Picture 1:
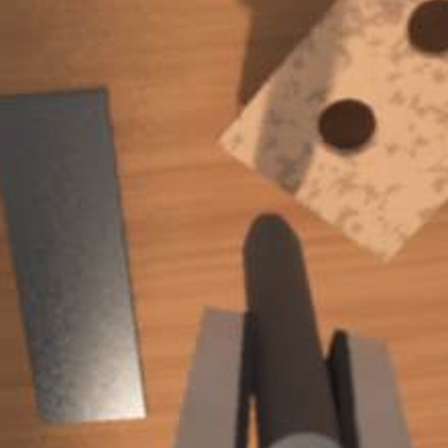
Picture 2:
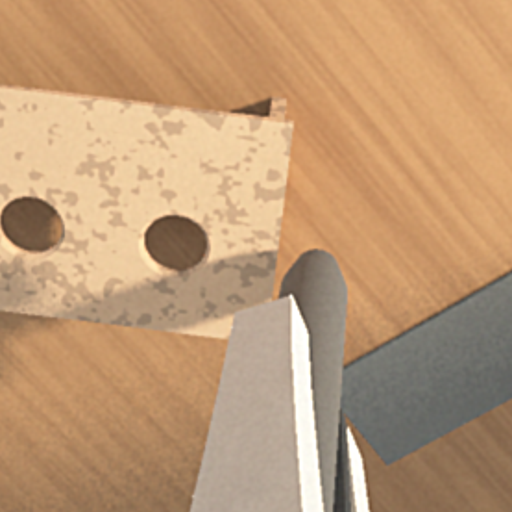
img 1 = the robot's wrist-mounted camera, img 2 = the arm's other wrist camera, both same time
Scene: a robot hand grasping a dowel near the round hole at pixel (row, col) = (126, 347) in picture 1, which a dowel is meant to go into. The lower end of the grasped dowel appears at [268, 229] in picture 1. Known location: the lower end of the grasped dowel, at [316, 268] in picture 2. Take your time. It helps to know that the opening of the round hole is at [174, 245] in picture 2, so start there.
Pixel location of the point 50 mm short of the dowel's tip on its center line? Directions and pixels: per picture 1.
[293, 408]

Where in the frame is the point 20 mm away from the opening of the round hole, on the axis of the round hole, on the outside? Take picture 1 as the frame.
[359, 175]

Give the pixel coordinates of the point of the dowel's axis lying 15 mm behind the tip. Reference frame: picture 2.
[310, 315]

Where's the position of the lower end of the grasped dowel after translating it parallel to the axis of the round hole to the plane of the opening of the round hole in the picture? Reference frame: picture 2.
[317, 258]

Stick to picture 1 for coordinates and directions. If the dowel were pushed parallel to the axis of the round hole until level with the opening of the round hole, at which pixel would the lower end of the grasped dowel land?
[268, 220]

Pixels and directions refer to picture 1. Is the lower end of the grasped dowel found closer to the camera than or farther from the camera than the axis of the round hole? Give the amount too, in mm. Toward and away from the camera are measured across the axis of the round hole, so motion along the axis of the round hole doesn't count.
Farther, 20.6 mm

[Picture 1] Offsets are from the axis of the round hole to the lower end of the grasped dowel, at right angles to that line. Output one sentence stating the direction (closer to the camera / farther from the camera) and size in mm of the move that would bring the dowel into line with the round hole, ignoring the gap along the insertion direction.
Move it 20.6 mm closer to the camera.

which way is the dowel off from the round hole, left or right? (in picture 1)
left

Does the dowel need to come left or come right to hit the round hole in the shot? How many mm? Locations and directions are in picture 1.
Right, 20.0 mm

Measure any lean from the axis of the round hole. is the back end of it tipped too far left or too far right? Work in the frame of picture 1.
right

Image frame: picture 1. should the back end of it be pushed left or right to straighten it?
left

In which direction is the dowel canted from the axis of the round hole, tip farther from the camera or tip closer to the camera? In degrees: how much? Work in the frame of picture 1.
Farther, 1°
